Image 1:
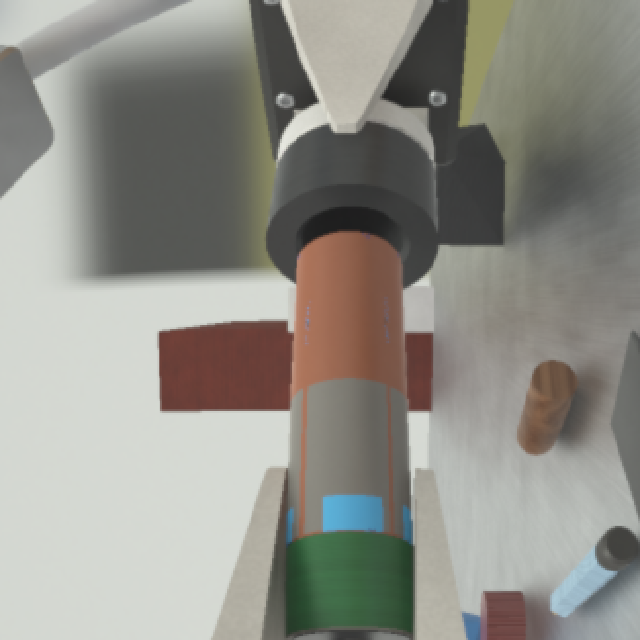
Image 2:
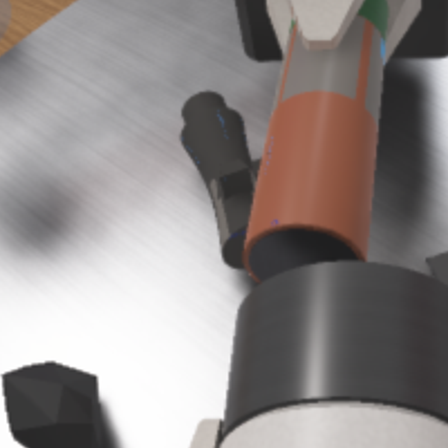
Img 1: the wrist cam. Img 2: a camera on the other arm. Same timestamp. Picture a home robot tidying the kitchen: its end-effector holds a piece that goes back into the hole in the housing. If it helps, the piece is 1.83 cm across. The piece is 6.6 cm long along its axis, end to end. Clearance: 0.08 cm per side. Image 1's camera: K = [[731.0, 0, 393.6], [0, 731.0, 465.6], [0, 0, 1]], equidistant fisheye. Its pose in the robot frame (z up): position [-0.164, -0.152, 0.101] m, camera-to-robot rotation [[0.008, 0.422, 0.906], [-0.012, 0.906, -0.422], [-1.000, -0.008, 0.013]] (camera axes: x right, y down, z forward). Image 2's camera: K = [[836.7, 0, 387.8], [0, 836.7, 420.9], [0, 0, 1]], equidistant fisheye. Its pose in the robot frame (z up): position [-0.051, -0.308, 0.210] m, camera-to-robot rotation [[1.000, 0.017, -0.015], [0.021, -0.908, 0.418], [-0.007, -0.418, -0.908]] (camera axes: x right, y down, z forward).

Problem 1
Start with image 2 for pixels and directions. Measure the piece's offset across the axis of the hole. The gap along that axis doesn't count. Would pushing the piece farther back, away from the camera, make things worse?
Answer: Yes

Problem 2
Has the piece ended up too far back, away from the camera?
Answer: Yes

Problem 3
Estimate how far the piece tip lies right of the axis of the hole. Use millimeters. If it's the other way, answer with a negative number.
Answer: -8

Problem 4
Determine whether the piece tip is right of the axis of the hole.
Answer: No

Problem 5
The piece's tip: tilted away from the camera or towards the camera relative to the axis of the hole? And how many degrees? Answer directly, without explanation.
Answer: 1 degree towards

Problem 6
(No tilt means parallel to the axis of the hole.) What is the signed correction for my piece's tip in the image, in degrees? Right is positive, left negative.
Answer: 2°
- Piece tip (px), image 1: (349, 264)
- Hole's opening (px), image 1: (352, 246)
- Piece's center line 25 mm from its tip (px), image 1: (349, 387)
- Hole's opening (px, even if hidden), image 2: (357, 333)
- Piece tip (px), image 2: (304, 265)
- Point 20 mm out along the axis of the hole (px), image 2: (362, 220)
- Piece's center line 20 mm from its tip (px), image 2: (317, 168)
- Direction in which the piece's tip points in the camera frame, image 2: [-0.05, 0.89, -0.45]
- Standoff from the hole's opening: 12 mm
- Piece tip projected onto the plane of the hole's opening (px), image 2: (298, 334)
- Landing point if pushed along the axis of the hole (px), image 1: (351, 216)

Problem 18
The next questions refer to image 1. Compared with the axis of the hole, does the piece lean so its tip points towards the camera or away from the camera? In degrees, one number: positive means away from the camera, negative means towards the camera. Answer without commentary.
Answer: -1
